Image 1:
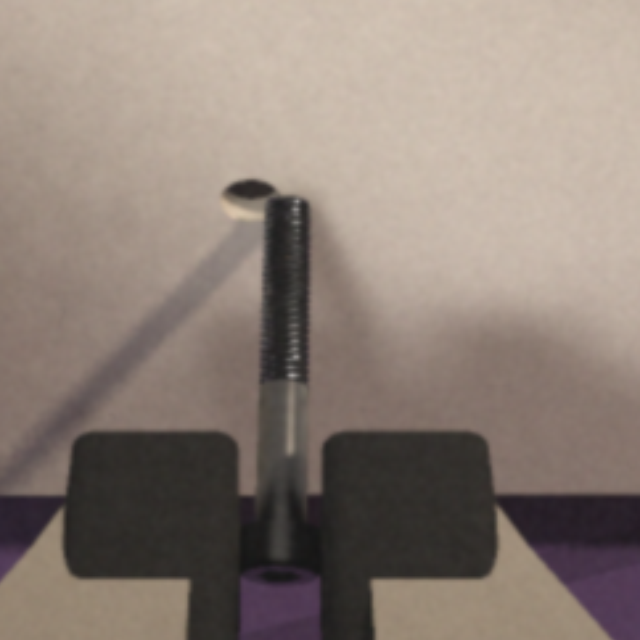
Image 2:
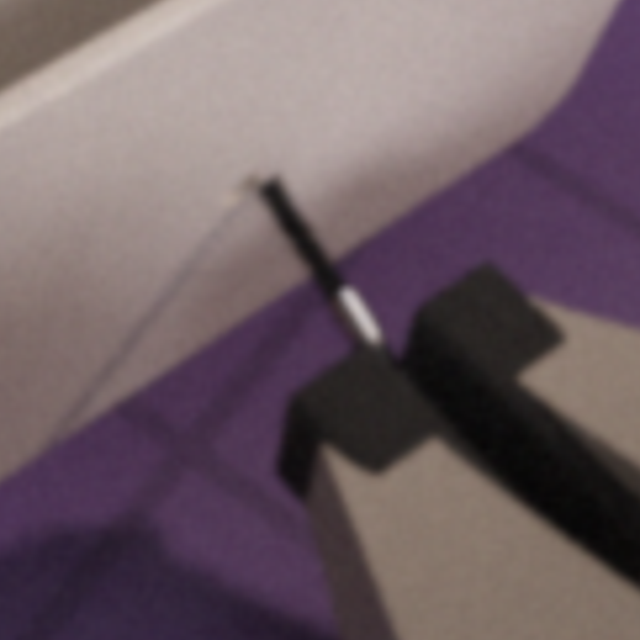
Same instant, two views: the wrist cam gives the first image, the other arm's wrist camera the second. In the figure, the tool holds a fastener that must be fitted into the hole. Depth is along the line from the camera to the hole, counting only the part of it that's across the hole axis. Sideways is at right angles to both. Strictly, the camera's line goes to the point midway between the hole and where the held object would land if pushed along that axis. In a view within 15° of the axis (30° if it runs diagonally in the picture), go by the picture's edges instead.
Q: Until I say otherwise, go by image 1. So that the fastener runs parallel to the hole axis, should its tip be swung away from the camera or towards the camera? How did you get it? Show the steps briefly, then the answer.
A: If it were straight, the fastener would be seen about 48° from end-on
It's seen about 66° from end-on
Its rear end leans 66 - 48 = 18° away from the camera, so its tip points towards the camera
=> away
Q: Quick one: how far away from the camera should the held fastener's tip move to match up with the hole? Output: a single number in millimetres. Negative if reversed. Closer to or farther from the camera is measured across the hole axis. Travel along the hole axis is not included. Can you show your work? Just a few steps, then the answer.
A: Image 1: tip at x=288, y=203, hole at x=251, y=200
Image 2: tip at x=266, y=181, hole at x=240, y=191
Let g be the gap along the axis, d the offset away from image 1's camera, and s the offset to the right in image 1
s ≈ 2.3 mm
In image 1 it looks 0.1 mm out along the axis: 0.74 g + 0.68 d - 0.01 s = 0.1
In image 2 it looks 0.8 mm out along the axis: 0.94 g + 0.29 d + 0.15 s = 0.8
Solving: g = 0.6 mm, d = -0.5 mm
=> 0.5
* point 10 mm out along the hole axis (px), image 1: x=248, y=330
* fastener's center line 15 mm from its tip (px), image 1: x=282, y=447
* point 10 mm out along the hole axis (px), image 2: x=315, y=276
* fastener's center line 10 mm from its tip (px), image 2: x=328, y=280
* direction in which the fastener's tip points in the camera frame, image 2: [-0.53, -0.85, 0.05]
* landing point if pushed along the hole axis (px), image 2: x=261, y=176
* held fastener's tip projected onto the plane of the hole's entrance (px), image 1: x=287, y=196
